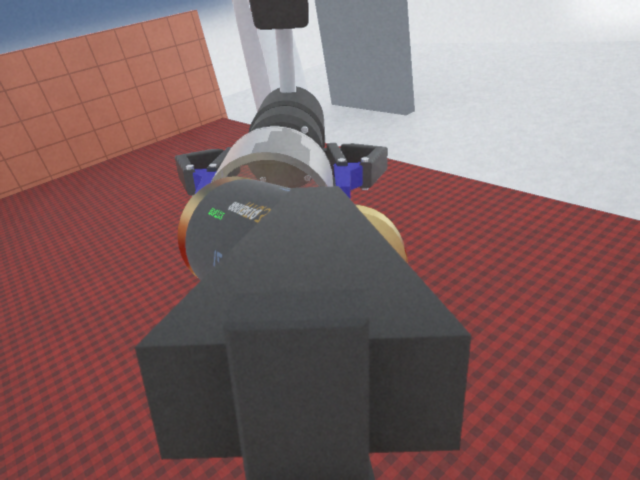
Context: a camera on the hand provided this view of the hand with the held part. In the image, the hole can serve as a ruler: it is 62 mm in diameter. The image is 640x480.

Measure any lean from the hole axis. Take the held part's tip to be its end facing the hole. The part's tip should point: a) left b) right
b
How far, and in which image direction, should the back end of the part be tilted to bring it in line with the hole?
26.3° to the left
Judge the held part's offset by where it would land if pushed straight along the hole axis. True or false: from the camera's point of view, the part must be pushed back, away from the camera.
False
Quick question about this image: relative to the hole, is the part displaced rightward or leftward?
It's displaced leftward.
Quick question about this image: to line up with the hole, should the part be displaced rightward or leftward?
It should be displaced rightward.
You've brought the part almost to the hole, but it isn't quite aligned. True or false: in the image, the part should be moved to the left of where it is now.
False
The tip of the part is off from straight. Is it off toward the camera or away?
away
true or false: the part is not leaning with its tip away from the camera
false
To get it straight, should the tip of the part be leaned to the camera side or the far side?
Lean it 23.6° to the camera side.
